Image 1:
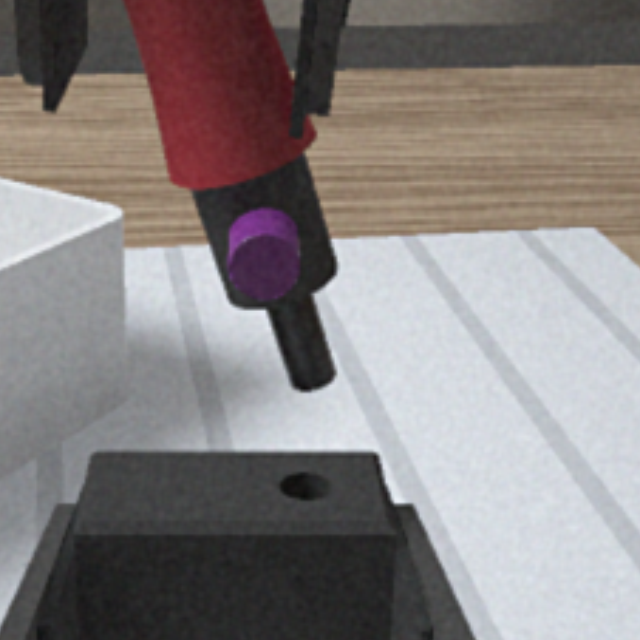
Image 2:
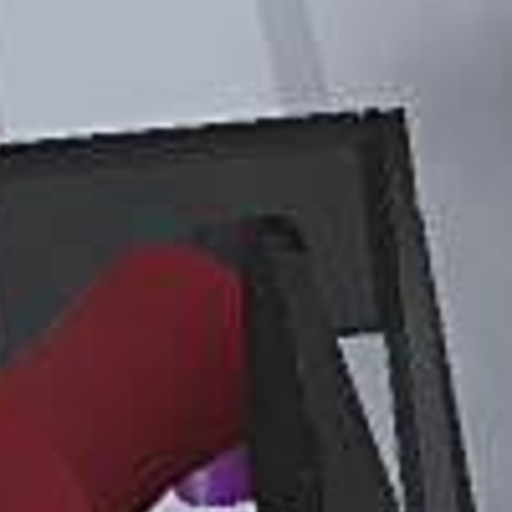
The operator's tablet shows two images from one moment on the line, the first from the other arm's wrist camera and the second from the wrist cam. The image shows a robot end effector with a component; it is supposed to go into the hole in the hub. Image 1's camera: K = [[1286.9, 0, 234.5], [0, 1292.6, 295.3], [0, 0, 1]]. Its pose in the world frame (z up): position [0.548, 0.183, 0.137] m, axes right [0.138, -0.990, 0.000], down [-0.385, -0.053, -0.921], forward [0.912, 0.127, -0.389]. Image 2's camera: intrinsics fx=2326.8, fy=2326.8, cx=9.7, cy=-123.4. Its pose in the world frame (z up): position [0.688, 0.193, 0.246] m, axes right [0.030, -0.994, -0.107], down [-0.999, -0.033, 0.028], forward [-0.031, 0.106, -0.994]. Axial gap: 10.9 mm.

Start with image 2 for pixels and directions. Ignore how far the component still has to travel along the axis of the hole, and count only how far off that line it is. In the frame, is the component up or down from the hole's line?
It's up from the line in the frame.

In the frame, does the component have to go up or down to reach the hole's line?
It has to go down in the frame.

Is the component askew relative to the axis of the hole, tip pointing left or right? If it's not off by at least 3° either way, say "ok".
right

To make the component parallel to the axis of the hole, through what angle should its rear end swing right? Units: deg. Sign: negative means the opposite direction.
17

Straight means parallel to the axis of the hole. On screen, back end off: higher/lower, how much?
Lower, 5°

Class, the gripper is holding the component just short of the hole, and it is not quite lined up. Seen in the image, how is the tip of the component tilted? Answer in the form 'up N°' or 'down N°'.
up 5°

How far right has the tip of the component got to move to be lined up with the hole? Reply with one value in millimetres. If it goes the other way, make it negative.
-0.5
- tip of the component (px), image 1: (314,379)
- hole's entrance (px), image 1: (305,486)
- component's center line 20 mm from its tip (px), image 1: (253,188)
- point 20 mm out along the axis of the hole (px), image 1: (310,294)
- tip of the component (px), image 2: (279,260)
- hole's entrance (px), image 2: (272,250)
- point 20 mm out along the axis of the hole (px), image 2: (273,302)
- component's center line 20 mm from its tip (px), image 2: (188,339)
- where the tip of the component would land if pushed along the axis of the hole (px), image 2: (278,234)
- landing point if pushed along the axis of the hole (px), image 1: (311,480)
